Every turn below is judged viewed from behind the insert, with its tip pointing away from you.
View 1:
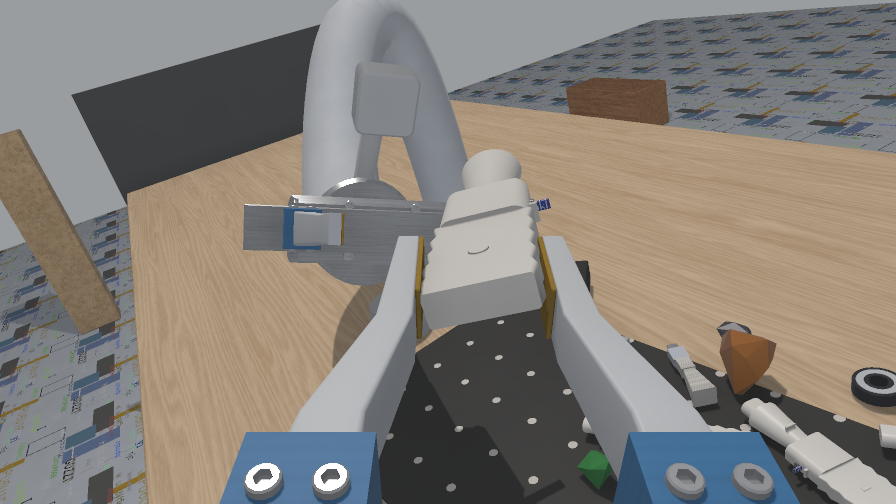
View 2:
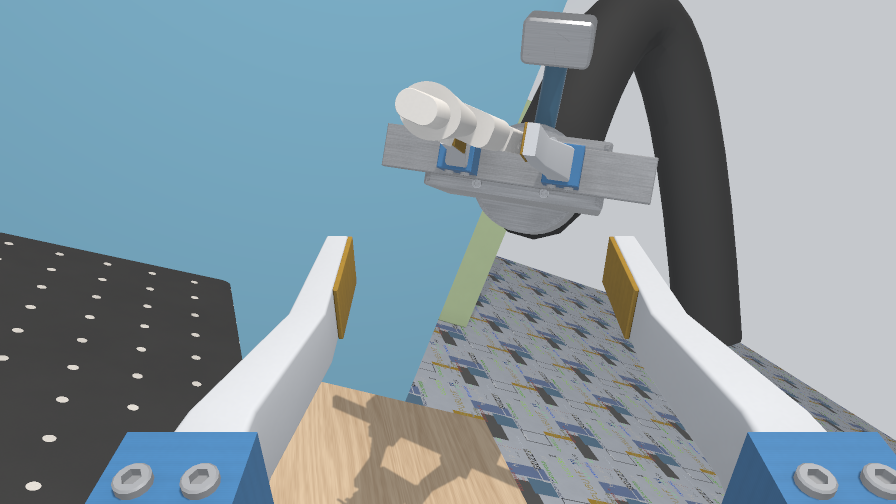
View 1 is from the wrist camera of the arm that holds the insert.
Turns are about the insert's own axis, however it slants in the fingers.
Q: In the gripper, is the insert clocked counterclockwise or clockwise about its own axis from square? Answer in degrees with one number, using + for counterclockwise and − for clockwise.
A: 16.2
